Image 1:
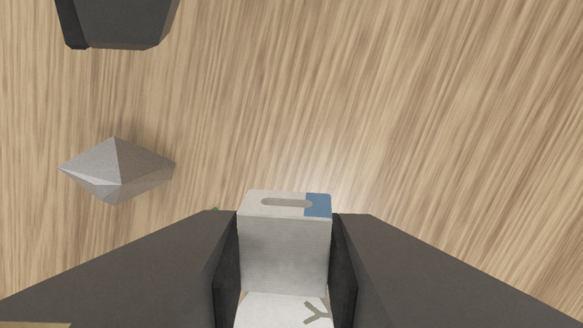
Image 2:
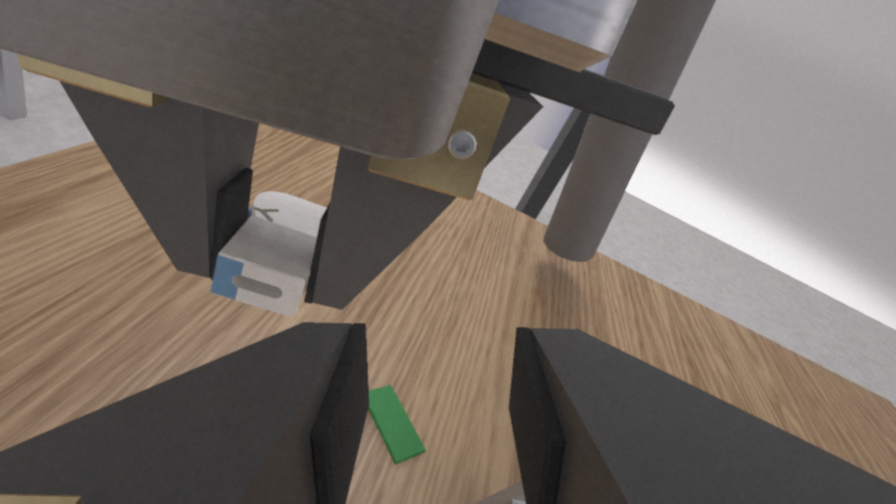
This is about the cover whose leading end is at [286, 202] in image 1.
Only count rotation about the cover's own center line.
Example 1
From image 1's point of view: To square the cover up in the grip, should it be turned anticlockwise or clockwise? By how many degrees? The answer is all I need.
anticlockwise, 5°
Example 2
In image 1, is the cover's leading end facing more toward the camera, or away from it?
toward
